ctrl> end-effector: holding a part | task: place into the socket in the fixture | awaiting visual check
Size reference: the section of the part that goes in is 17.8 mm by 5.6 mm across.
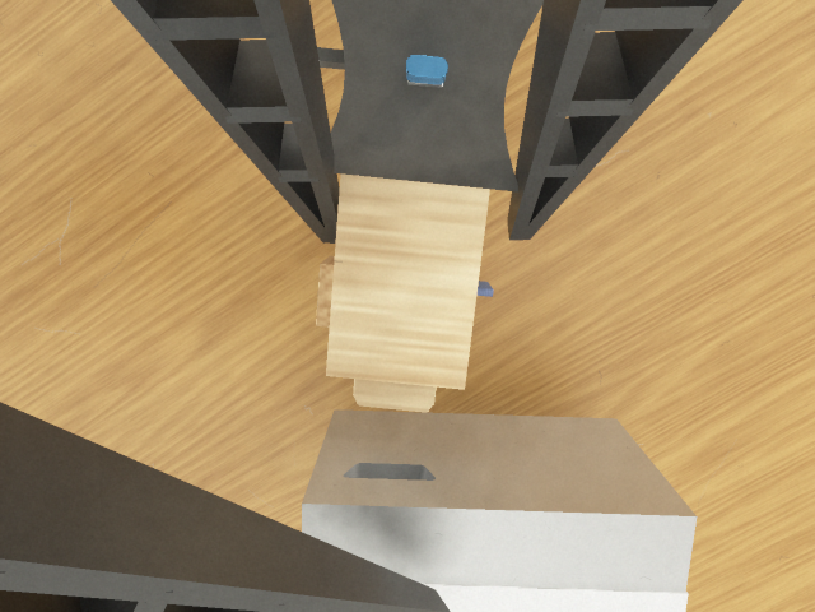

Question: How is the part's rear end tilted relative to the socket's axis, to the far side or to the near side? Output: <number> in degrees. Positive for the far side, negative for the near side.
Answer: 0

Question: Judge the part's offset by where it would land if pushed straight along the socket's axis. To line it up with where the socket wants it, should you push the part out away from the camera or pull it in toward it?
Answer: Pull in

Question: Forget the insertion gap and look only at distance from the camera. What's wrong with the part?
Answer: Too far from the camera.

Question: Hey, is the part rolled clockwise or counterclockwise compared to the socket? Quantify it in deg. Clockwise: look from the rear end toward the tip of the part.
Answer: 0 degrees

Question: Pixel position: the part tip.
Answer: (393, 405)

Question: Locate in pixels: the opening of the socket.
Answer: (389, 471)

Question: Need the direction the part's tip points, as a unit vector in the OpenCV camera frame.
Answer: [-0.10, 0.97, 0.21]

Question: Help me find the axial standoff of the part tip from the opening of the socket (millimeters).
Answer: 8.8 mm

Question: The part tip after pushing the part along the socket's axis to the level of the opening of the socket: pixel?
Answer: (392, 441)
